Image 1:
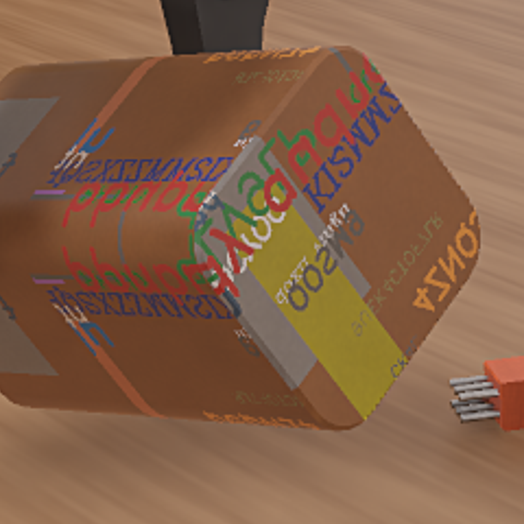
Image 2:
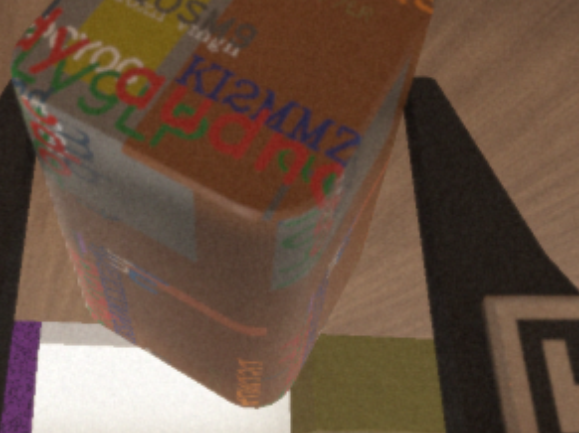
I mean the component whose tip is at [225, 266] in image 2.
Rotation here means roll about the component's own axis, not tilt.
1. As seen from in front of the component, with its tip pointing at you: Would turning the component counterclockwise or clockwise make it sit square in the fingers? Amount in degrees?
Clockwise, 30.5°
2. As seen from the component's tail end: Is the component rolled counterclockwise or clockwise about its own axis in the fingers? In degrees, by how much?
Clockwise, 30.5°
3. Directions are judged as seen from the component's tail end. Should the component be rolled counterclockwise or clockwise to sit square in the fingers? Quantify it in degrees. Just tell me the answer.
Counterclockwise, 30.5°
